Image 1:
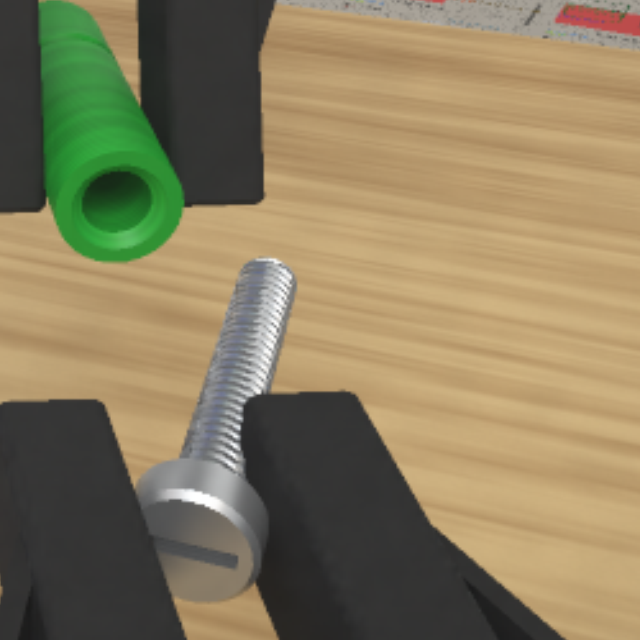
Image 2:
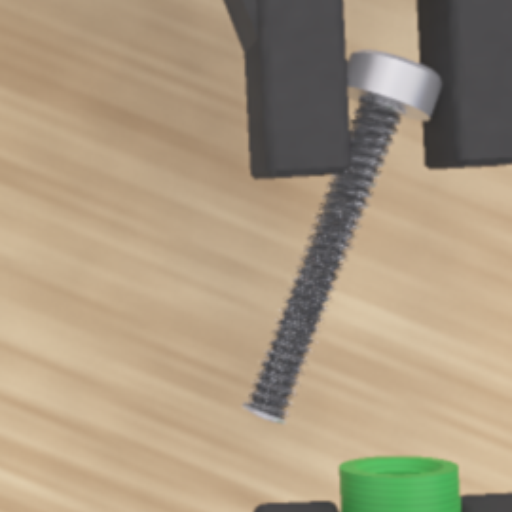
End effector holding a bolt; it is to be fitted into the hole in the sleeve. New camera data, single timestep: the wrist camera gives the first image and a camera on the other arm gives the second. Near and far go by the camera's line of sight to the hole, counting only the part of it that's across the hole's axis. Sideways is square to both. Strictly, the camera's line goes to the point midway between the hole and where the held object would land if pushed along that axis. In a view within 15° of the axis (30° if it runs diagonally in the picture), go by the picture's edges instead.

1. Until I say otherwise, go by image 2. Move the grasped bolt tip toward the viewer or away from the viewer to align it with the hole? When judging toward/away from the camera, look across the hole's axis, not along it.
Toward

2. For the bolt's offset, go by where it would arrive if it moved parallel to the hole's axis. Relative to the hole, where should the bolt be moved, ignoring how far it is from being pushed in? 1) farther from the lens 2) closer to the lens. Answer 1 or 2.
2

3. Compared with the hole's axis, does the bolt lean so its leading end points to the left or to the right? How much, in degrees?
Left, 23 degrees

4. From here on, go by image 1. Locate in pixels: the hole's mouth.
(119, 207)

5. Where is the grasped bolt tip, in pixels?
(267, 280)

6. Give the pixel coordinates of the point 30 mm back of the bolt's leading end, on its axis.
(207, 485)

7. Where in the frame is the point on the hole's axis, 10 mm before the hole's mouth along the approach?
(144, 266)

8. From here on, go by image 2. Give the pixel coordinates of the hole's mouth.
(397, 466)

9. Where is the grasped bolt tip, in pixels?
(263, 416)

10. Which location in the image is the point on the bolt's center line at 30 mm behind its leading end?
(369, 137)

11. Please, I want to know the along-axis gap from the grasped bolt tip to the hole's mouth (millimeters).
4.6 mm

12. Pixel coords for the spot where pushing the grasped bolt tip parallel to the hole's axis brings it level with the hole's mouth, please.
(265, 462)

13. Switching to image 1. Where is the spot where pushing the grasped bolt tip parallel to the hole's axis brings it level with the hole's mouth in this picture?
(252, 253)
